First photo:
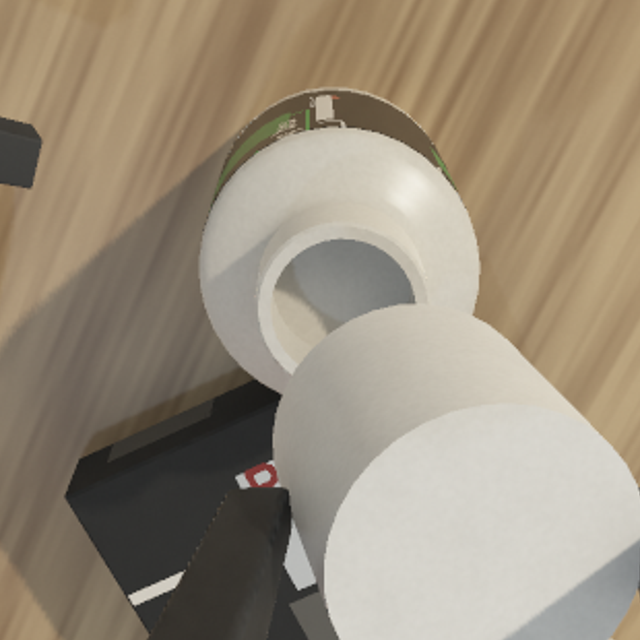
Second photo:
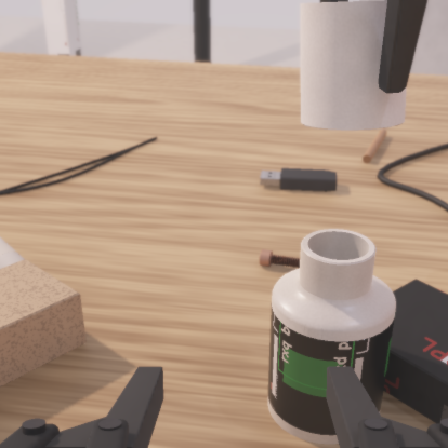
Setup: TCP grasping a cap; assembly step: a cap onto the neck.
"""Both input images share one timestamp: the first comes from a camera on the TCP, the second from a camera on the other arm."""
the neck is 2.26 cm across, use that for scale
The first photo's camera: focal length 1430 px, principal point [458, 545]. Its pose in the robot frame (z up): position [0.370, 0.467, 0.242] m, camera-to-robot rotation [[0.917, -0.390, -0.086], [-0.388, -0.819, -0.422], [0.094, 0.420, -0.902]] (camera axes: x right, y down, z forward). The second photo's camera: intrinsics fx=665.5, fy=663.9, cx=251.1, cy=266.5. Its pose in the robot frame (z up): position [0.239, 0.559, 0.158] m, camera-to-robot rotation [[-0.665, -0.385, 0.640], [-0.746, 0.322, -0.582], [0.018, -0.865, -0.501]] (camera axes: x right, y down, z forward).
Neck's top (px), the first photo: [343, 311]
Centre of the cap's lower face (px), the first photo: [409, 437]
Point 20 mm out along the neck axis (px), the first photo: [347, 358]
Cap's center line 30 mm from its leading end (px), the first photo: [484, 554]
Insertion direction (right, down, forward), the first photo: [-0.09, -0.42, 0.90]
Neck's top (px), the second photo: [338, 245]
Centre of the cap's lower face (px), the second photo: [352, 121]
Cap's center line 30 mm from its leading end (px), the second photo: [354, 8]
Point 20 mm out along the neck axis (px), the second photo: [344, 183]
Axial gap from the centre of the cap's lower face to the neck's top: 36.2 mm
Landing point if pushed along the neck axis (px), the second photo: [341, 234]
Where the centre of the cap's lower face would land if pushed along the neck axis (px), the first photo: [391, 338]

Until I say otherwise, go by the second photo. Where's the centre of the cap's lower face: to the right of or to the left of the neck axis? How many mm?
Right, 0.6 mm

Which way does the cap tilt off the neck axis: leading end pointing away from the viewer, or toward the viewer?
Toward

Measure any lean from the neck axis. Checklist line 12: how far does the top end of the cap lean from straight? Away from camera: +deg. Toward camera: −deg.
8°

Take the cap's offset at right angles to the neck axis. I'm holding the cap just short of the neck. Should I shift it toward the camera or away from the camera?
I should shift it toward the camera.

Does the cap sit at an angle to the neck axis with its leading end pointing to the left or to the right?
Right

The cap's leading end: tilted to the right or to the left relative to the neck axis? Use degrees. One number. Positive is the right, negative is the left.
4

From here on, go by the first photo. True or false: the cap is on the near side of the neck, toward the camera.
False

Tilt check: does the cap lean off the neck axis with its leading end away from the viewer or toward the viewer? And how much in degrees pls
Toward, 1 degree

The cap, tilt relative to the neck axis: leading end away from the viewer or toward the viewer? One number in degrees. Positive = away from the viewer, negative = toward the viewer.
-1
